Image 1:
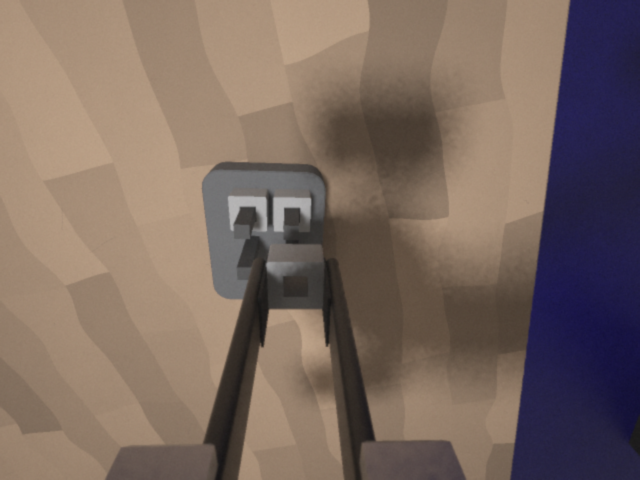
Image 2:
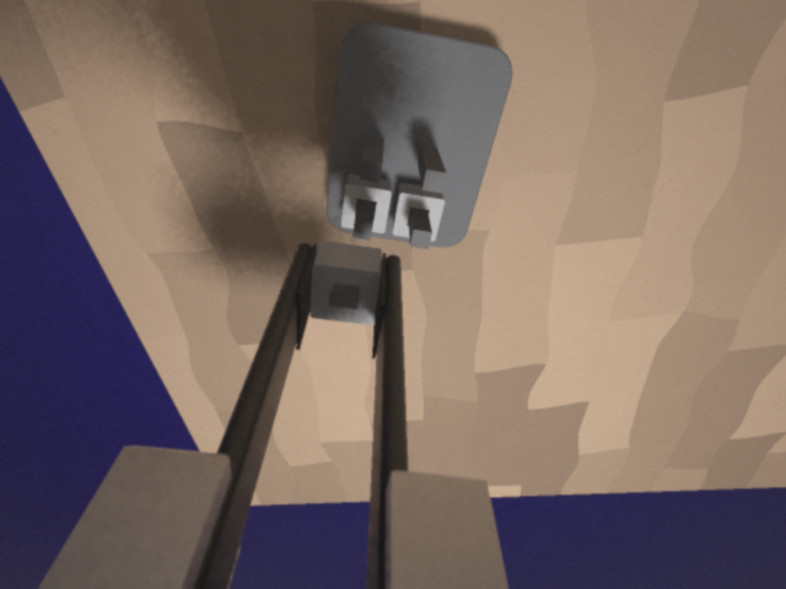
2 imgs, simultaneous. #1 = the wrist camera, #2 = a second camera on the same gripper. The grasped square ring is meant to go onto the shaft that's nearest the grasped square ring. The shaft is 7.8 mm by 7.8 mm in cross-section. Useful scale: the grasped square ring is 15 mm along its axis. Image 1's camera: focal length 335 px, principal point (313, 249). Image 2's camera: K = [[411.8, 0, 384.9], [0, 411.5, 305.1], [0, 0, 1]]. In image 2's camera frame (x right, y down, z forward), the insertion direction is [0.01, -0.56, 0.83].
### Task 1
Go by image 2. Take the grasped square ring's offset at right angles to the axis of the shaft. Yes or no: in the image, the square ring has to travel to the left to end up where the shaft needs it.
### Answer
No
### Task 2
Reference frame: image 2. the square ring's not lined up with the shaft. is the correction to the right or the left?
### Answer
to the right
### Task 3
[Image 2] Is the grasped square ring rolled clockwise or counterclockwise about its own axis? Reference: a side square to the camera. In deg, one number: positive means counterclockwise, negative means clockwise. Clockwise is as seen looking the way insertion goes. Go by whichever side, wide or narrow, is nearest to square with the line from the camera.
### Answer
3
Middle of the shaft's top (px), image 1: (291, 232)
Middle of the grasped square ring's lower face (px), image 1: (296, 266)
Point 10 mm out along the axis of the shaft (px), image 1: (290, 241)
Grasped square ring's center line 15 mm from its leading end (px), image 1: (295, 286)
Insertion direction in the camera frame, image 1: [-0.04, -0.47, 0.88]
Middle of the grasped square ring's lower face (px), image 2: (348, 270)
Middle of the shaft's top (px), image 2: (362, 230)
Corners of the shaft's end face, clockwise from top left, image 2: (354, 220), (373, 223), (370, 240), (352, 237)
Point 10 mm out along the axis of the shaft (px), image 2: (361, 241)
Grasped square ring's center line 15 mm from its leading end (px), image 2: (344, 295)
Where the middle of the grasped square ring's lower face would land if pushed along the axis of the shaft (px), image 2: (355, 230)
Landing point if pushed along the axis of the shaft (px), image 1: (296, 232)
